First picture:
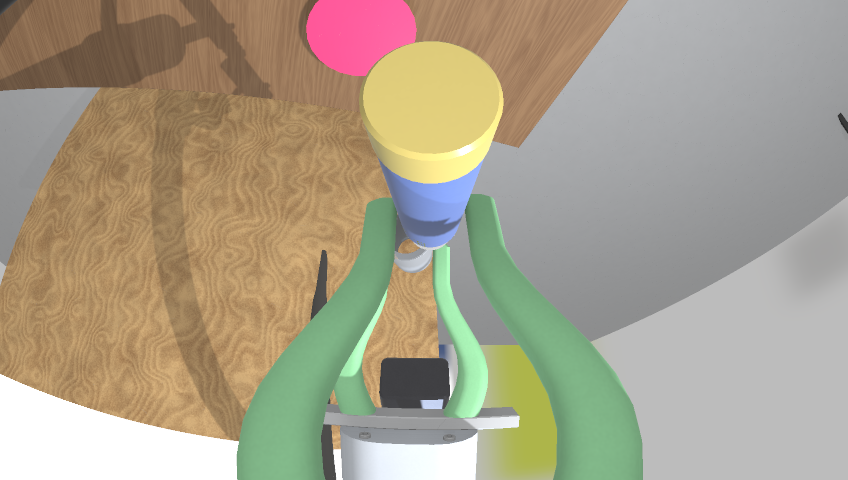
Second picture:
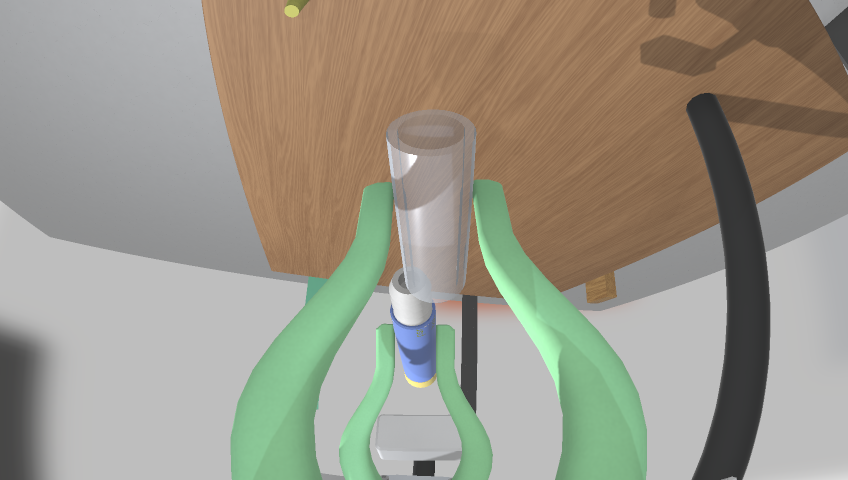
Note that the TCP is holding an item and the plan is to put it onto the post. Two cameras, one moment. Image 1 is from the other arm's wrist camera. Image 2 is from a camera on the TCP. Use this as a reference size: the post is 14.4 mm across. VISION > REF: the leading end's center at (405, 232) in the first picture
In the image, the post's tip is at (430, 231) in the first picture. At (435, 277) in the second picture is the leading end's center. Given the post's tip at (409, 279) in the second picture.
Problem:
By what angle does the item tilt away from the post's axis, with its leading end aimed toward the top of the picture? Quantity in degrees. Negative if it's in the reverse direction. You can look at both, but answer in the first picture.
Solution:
0
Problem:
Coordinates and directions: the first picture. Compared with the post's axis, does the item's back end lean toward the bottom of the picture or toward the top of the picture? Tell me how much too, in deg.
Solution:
0°
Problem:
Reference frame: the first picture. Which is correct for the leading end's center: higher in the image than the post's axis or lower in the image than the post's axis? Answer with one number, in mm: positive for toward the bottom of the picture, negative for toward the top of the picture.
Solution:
+0.1
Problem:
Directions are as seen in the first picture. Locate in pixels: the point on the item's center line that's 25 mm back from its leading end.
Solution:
(409, 243)
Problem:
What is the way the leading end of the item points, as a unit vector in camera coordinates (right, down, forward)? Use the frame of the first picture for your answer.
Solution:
[-0.02, -0.17, -0.99]
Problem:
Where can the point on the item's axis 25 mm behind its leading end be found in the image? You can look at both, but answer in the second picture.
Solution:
(433, 224)
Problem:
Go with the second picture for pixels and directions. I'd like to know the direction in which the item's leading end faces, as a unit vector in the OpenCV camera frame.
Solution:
[0.04, 0.66, 0.75]
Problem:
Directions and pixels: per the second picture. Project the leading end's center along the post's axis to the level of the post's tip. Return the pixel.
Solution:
(435, 279)
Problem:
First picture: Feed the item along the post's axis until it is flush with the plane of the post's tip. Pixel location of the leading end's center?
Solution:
(405, 231)
